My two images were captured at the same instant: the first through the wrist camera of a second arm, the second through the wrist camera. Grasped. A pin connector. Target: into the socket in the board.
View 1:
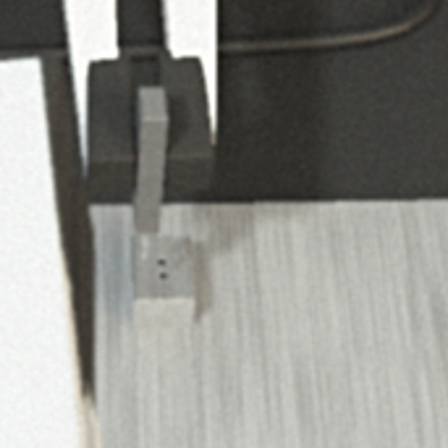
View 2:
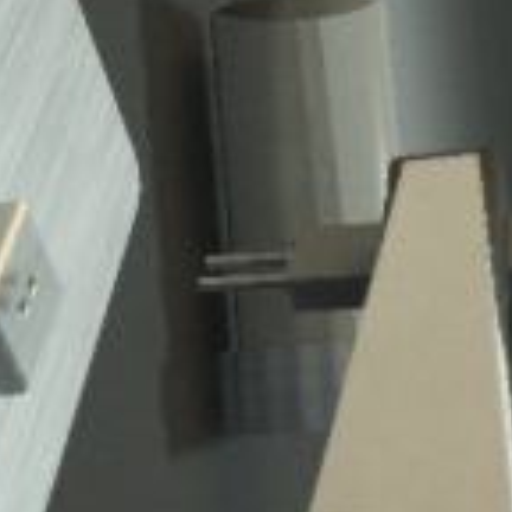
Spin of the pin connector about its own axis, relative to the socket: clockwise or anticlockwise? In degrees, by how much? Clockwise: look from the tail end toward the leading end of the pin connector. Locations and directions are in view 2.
Can't tell exactly from this view: probably between 8° clockwise and 24° anticlockwise. I'd look again from closer, or from another side.
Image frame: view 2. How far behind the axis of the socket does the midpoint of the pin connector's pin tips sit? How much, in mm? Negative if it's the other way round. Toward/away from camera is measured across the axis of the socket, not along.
+5.5
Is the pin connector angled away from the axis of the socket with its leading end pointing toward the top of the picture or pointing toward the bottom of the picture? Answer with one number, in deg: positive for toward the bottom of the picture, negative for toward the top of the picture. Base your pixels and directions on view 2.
-3
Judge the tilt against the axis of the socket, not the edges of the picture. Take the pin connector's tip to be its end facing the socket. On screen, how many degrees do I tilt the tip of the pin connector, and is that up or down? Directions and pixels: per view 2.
3°, down
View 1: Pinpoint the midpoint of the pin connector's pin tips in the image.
(143, 250)
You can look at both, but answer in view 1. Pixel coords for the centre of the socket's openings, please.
(162, 267)
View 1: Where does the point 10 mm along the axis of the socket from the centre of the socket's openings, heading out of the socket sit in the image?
(164, 233)
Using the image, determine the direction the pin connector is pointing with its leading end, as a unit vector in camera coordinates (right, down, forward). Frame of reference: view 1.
[-0.02, 0.66, 0.75]
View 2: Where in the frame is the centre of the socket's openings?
(27, 295)
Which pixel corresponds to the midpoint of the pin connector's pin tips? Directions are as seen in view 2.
(204, 273)
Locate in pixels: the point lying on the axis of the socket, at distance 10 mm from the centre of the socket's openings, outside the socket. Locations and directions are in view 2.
(153, 283)
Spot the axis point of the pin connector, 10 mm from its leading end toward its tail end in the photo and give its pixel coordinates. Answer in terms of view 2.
(324, 267)
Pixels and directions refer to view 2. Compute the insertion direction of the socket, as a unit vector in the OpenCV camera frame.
[-0.99, 0.10, 0.09]
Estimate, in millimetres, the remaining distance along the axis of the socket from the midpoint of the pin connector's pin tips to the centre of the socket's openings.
12.3 mm
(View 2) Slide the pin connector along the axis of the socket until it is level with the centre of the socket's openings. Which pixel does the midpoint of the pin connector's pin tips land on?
(55, 288)
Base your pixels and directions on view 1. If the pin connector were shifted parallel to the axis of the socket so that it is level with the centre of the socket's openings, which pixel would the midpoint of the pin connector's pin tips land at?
(142, 292)
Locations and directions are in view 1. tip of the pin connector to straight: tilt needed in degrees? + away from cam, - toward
+6°
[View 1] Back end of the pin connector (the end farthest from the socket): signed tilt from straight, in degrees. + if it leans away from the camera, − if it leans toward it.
6°
